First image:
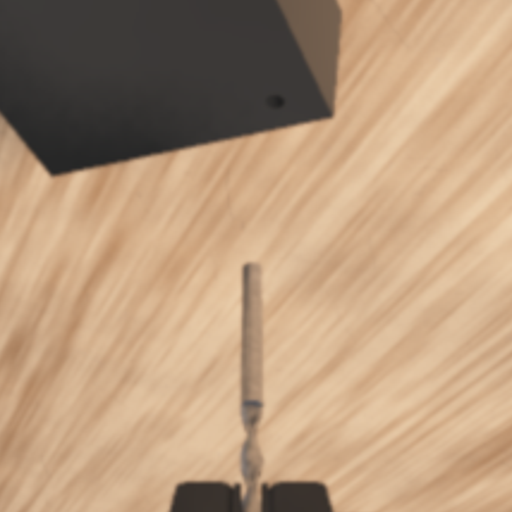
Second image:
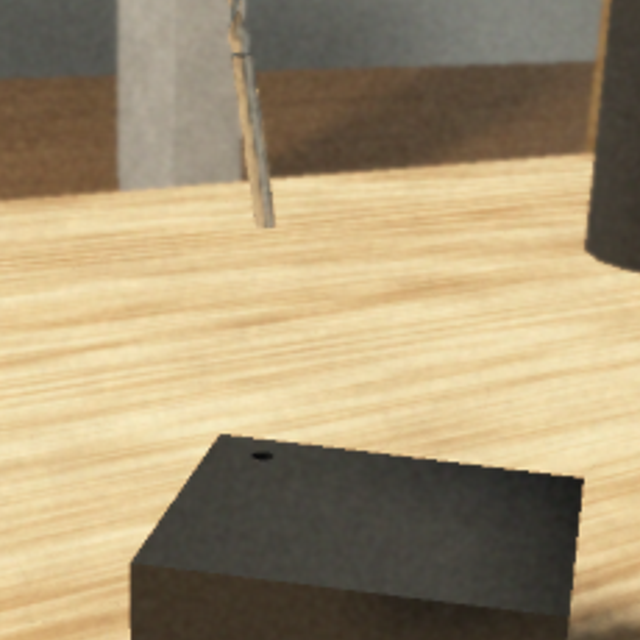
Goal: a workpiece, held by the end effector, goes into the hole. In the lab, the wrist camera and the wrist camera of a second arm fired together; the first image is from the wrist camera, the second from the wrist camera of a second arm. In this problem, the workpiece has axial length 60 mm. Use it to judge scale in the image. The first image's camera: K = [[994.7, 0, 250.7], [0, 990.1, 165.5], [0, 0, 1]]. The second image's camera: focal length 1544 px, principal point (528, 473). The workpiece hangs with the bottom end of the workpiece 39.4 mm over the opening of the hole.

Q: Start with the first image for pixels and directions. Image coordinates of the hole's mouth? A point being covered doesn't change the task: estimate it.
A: (275, 101)

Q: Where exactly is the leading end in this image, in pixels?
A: (252, 267)

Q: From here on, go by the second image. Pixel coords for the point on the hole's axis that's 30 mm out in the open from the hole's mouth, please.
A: (268, 283)

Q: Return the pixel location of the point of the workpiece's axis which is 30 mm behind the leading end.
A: (239, 32)

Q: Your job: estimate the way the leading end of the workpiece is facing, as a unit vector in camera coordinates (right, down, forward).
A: [0.06, 0.89, 0.46]

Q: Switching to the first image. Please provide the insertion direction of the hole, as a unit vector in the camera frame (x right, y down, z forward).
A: [0.11, -0.74, 0.67]

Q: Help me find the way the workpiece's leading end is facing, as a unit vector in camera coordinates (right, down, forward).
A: [0.00, -0.65, 0.76]

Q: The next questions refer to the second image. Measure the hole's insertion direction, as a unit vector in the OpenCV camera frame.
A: [-0.10, 0.91, 0.40]

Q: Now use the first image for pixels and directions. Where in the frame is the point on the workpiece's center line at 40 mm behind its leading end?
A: (252, 492)

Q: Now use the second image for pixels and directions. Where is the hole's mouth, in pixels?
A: (262, 455)

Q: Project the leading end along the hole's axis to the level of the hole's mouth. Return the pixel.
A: (258, 457)

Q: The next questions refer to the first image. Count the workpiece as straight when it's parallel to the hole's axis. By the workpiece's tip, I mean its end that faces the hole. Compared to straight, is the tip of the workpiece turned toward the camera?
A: No

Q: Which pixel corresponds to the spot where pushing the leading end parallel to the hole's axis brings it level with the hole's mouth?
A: (275, 97)

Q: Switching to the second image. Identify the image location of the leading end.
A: (266, 227)

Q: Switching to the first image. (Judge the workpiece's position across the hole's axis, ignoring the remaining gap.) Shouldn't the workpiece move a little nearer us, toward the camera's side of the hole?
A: No

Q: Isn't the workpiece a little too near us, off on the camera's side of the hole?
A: Yes

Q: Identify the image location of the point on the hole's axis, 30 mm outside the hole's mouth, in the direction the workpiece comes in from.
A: (258, 225)

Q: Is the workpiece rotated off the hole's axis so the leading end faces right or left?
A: Left

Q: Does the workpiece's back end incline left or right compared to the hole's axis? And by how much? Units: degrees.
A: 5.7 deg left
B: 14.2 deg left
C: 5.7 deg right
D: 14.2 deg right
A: C

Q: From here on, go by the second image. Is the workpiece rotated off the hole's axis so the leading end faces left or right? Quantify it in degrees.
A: Right, 9.3 deg

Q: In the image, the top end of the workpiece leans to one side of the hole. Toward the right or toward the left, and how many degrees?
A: Toward the left, 9.3°
